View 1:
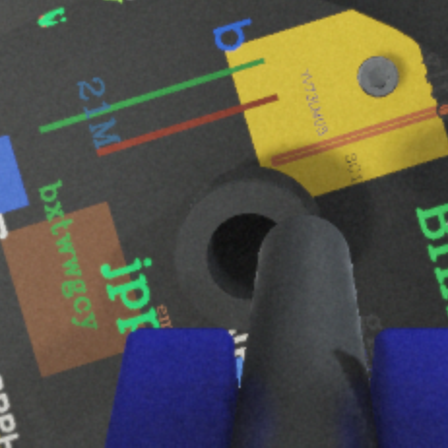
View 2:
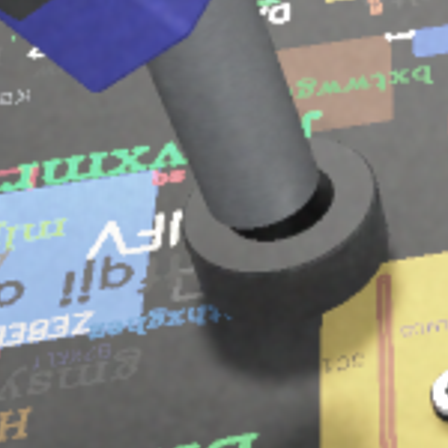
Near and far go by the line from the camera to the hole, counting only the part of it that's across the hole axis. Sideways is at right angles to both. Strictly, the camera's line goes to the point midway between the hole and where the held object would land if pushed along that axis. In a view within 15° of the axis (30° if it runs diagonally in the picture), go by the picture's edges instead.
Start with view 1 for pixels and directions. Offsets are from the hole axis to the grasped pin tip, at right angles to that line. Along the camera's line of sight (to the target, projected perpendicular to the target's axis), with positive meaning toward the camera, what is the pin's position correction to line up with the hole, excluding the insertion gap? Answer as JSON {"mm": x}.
{"mm": -4}
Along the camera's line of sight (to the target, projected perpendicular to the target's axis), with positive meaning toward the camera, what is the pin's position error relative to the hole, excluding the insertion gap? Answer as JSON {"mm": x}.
{"mm": 4}
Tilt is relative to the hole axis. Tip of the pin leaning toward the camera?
Yes
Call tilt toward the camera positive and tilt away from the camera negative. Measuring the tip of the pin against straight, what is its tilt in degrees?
+4°
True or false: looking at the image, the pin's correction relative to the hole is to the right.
False
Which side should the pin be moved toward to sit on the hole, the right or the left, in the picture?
left
